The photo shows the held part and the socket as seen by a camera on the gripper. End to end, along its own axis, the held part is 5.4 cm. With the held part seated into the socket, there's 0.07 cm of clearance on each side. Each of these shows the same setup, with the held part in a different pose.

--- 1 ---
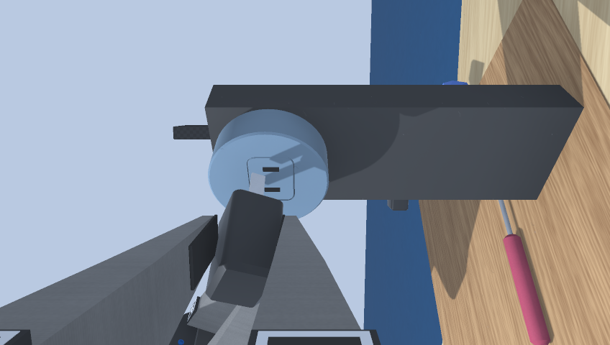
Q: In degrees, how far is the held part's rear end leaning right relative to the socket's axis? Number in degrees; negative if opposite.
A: 1

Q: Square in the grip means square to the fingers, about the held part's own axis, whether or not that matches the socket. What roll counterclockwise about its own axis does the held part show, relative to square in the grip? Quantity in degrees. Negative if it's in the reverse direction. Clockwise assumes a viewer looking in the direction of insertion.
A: -23

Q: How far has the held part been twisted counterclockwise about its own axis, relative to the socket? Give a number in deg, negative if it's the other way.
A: -23

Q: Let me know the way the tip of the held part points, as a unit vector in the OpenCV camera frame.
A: [0.00, -0.71, 0.71]

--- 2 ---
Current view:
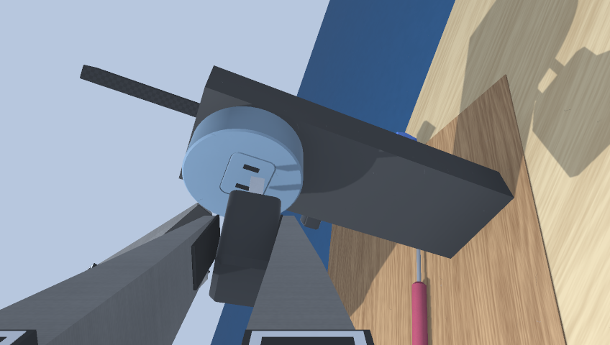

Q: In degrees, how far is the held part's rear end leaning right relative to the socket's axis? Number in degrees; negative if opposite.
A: 0

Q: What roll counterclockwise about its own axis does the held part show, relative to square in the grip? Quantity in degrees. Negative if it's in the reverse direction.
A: -15

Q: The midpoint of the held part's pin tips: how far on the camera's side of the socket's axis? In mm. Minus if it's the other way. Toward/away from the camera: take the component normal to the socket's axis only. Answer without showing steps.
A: -0.8

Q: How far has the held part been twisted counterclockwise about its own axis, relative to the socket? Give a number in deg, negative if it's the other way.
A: 8

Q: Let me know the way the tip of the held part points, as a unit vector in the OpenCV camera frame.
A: [0.00, -0.64, 0.77]

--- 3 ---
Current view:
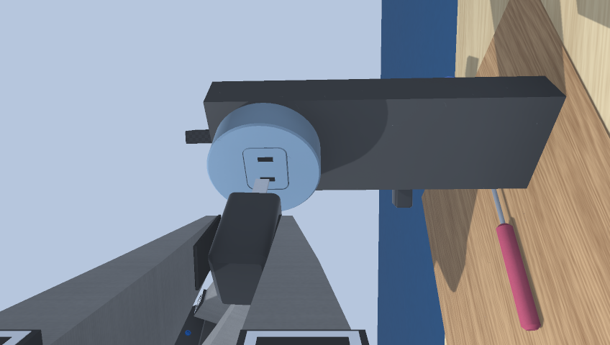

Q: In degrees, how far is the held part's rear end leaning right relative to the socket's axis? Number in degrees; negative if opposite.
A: -3

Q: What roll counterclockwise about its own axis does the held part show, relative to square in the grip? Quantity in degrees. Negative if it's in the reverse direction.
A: 2

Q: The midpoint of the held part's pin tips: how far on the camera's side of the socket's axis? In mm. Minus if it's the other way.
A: 0.1

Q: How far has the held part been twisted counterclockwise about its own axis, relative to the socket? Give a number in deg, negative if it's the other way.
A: 0

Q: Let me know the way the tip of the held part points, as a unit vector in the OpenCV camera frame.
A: [0.07, -0.60, 0.79]

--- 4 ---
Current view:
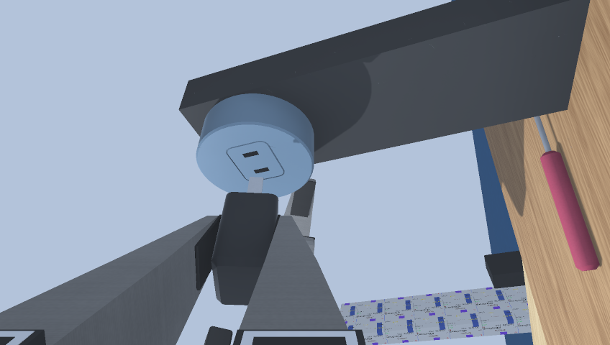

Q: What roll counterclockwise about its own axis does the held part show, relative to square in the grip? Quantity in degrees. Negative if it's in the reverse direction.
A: -4

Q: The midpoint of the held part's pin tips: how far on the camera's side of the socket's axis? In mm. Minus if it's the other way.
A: -1.8

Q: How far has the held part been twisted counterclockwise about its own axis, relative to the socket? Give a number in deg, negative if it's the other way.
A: -23

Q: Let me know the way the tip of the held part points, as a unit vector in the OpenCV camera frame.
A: [0.00, -0.64, 0.77]

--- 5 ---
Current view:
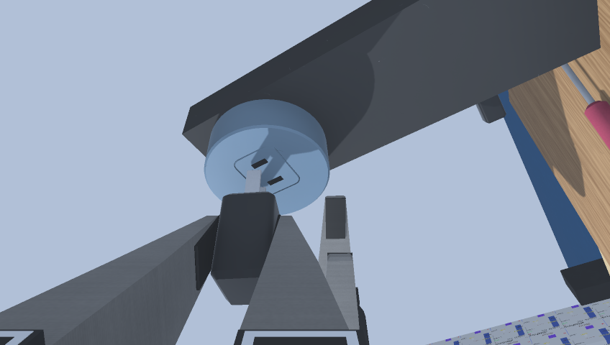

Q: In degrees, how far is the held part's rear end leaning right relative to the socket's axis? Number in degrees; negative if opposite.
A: -1

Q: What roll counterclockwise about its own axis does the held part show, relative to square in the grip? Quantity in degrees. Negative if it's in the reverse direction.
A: 5

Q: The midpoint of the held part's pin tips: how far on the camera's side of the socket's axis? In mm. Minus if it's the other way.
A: -3.8

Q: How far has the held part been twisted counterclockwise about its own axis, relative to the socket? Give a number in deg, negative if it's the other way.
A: -25

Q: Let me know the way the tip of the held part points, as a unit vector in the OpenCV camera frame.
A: [-0.01, -0.77, 0.64]
